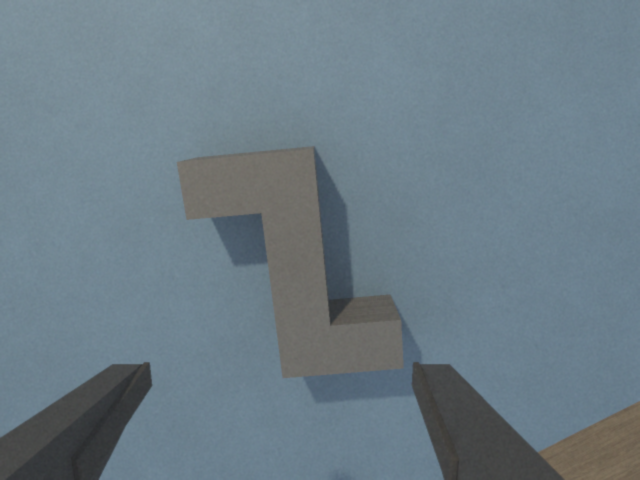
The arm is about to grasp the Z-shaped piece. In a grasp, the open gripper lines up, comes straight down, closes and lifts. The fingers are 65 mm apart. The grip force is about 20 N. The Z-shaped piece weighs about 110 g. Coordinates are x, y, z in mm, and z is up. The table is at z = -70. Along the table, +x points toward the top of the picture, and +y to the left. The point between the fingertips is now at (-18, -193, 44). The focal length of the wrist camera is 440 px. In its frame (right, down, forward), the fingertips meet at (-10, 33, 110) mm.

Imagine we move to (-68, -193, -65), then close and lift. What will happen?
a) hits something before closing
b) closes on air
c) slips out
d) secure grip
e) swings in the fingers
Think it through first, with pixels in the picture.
Open fingertips: (239, 346) and (364, 346)
Their height above the table: 5 mm
Way in: a finger hits the Z-shaped piece at (370, 370).
Answer: a
